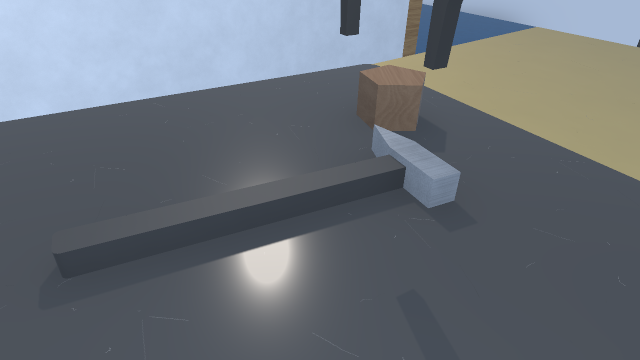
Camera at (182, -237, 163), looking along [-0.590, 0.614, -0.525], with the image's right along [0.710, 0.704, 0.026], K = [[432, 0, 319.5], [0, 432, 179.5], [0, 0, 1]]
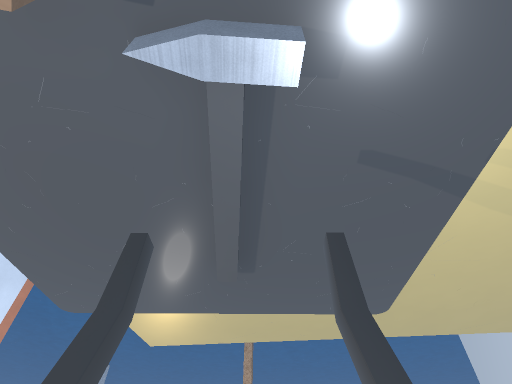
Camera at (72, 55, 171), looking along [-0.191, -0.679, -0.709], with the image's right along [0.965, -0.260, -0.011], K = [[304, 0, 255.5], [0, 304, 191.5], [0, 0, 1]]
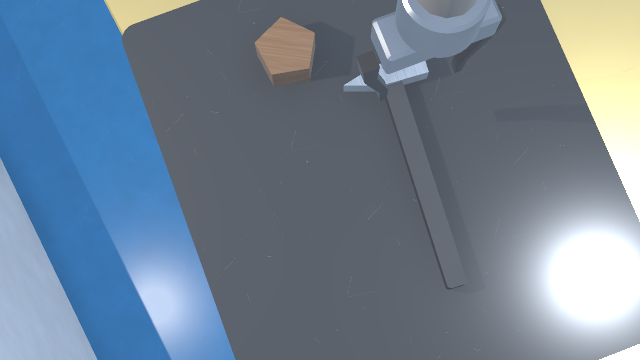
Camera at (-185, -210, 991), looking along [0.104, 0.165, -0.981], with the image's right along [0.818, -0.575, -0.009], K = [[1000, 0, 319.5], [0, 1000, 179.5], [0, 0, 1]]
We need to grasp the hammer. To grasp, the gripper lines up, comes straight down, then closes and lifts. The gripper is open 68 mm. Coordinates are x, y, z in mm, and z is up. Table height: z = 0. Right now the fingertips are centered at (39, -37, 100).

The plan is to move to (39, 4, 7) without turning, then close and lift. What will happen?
A finger hits the hammer on the way in.
